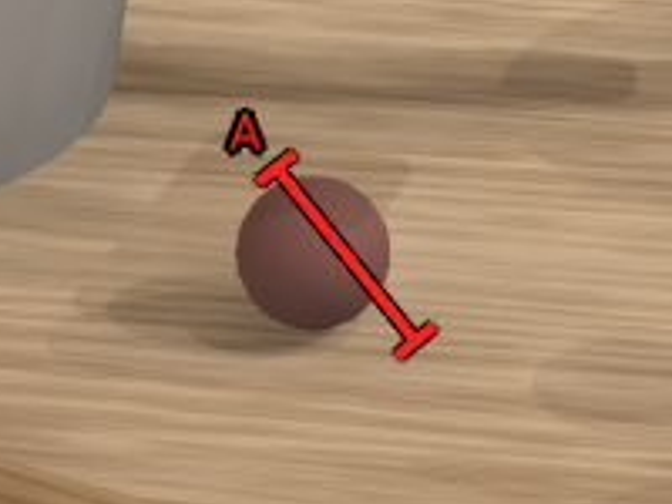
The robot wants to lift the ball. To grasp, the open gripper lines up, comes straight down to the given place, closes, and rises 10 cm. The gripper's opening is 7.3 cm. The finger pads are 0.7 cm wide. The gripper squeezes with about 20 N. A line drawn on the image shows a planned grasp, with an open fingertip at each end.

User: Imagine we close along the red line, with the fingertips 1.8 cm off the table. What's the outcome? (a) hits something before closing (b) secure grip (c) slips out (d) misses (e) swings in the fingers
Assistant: b
